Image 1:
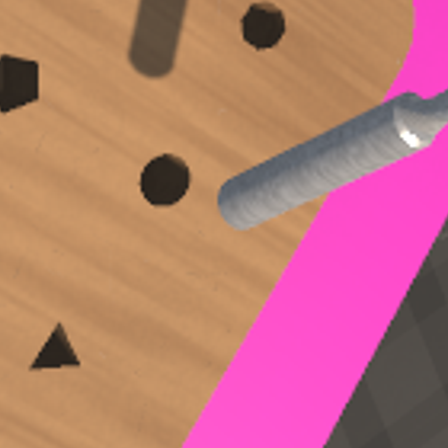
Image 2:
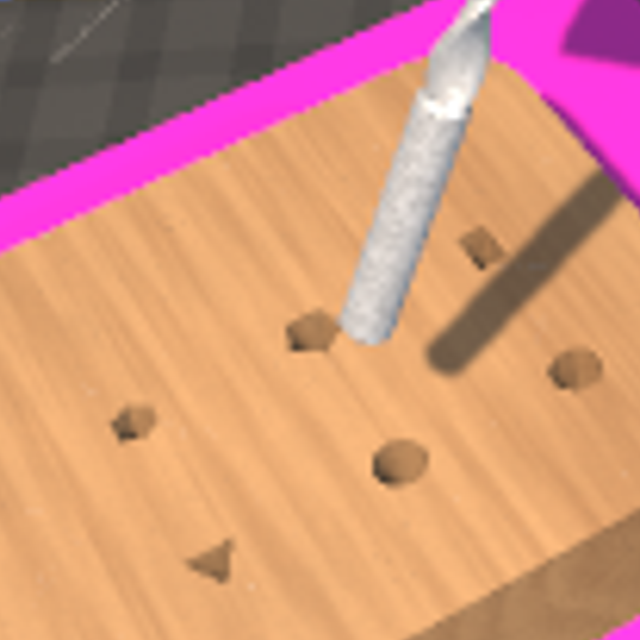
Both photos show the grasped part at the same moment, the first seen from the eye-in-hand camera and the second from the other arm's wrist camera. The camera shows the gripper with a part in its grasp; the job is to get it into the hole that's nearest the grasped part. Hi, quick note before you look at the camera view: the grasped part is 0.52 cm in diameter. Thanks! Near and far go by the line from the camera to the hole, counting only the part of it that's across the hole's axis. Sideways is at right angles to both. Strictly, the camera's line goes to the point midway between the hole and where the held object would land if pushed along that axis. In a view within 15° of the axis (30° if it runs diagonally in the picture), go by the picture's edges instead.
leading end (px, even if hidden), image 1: (236, 205)
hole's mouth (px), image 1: (165, 180)
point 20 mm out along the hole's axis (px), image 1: (235, 204)
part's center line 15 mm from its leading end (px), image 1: (333, 158)
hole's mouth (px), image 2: (400, 462)
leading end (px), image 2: (364, 330)
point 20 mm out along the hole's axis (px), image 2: (366, 333)
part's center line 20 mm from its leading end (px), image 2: (425, 157)
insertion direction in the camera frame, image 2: [0.08, 0.72, 0.69]
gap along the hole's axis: 20.4 mm
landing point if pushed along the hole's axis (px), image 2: (399, 462)
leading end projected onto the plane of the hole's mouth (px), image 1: (164, 180)
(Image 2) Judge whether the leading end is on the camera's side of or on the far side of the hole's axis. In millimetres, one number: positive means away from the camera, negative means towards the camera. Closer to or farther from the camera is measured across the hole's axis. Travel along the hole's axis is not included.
0.0
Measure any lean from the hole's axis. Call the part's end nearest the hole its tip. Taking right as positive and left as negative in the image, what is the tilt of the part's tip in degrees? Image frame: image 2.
-27°
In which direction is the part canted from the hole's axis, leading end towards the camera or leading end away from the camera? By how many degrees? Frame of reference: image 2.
7° towards
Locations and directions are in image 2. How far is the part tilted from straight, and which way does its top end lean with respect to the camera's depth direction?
7 degrees, top end away from the camera
